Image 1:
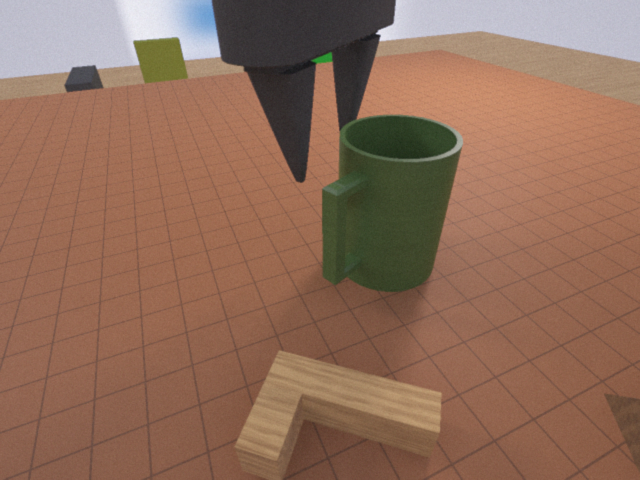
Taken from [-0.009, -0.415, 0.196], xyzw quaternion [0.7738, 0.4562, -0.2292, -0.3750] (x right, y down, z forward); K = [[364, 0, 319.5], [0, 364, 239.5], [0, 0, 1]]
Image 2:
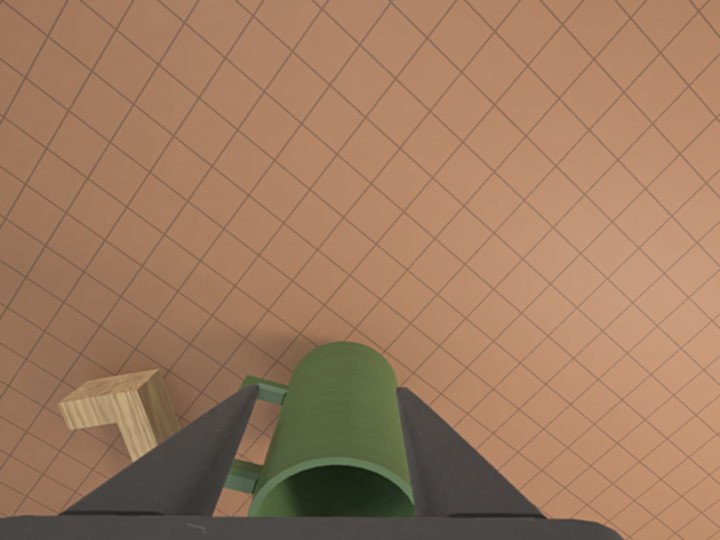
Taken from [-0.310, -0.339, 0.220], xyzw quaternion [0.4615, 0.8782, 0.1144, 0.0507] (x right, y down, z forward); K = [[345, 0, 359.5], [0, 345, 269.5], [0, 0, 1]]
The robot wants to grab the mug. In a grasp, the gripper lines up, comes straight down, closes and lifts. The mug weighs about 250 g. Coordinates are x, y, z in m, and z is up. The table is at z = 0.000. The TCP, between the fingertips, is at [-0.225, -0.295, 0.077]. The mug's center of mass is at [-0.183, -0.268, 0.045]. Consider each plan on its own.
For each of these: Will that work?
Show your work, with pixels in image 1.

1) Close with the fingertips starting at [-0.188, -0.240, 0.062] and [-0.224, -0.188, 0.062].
Open fingertips: [413, 182] and [433, 150]
Their height above the table: 0.062 m
Way in: clear.
The fingers overlap it by 0.042 m from their tips.
Width at the pads: 0.003 m
Once gripped, the pads press on it head-on.
Weight: about 250 g
Center of mass: [385, 214], 0.044 m horizontally from the middle of where it's gripped
The pads can hold that.
Answer: Yes.

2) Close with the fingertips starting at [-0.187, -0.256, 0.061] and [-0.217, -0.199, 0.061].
Open fingertips: [397, 189] and [428, 156]
Their height above the table: 0.061 m
Way in: clear.
The fingers overlap it by 0.042 m from their tips.
Width at the pads: 0.003 m
Once gripped, the pads press on it head-on.
Weight: about 250 g
Center of mass: [385, 214], 0.044 m horizontally from the middle of where it's gripped
The pads can hold that.
Answer: Yes.

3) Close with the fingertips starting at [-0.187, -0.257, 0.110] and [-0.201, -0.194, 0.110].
Open fingertips: [405, 123] and [460, 101]
Their height above the table: 0.110 m
Way in: clear.
Between the pads: nothing. They close 0.006 m short of it.
Answer: No.
